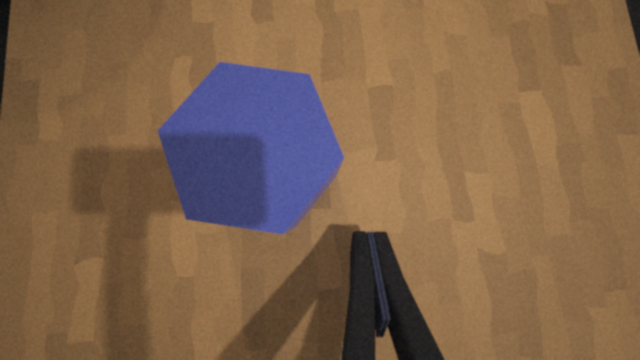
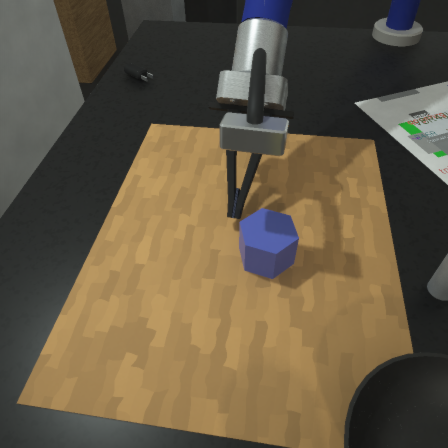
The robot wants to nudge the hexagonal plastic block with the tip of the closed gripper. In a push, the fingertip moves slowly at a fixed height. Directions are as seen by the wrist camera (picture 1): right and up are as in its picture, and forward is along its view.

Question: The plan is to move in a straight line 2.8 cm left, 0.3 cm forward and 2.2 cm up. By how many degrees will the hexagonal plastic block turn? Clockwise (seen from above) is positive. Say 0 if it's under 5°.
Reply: 0
